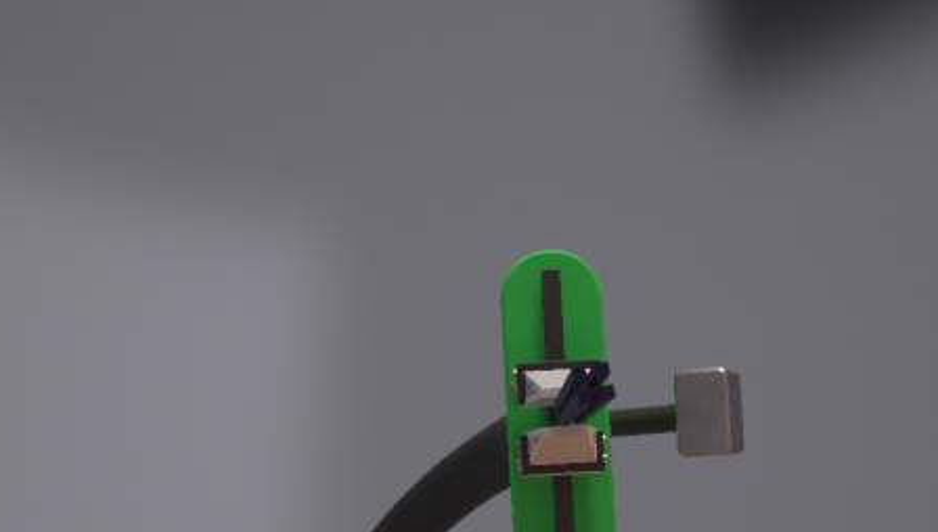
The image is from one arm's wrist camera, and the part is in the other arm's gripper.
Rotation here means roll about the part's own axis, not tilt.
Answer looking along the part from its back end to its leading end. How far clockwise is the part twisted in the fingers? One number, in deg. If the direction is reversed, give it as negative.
9
